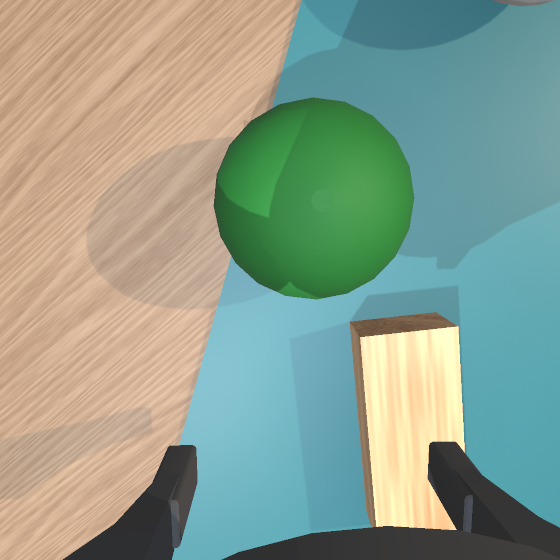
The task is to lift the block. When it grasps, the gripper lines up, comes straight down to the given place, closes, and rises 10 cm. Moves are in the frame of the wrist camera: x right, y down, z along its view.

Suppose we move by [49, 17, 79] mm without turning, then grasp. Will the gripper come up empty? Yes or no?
No
